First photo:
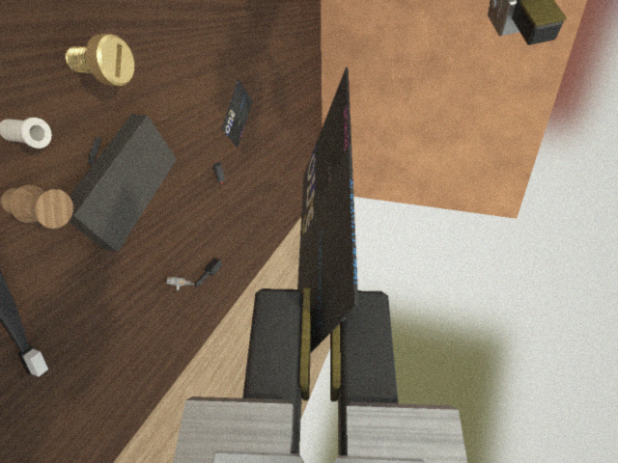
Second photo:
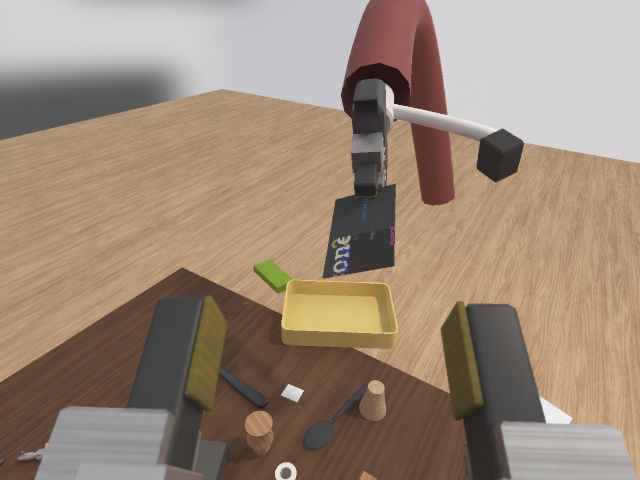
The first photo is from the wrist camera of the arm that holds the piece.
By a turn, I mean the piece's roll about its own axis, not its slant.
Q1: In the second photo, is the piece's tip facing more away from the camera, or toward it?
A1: Toward

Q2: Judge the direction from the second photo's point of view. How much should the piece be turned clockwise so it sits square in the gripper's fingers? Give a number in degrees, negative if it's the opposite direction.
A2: +17

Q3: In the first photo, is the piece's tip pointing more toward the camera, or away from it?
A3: Away
